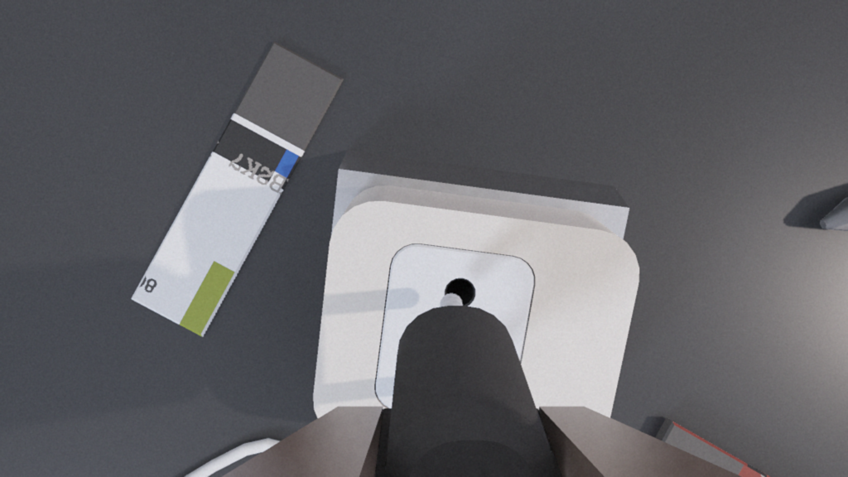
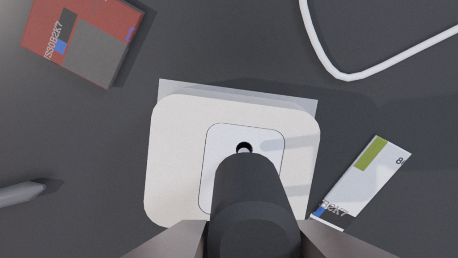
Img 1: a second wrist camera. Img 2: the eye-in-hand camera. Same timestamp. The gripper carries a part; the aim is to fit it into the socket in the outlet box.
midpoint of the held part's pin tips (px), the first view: (450, 348)
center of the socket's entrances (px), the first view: (453, 336)
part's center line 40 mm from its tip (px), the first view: (461, 454)
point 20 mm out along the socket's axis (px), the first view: (458, 376)
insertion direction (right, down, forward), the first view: [0.00, -0.22, 0.98]
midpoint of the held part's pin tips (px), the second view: (243, 177)
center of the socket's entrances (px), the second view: (240, 173)
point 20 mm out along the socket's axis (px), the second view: (242, 193)
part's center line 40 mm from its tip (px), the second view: (249, 231)
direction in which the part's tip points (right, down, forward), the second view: [0.00, -0.22, 0.98]
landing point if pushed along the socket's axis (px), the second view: (242, 172)
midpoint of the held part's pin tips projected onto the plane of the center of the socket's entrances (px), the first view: (449, 337)
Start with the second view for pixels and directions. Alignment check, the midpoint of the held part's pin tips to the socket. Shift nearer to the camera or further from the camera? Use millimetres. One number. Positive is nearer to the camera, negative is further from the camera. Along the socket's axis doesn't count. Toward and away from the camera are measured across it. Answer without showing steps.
0
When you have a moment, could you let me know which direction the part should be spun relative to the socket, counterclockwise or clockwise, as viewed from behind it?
Clockwise
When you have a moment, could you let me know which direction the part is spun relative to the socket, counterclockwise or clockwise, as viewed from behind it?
Counterclockwise
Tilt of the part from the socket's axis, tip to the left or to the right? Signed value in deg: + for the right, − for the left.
0
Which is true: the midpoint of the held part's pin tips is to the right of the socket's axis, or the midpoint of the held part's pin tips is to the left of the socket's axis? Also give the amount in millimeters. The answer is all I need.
right, 1 mm
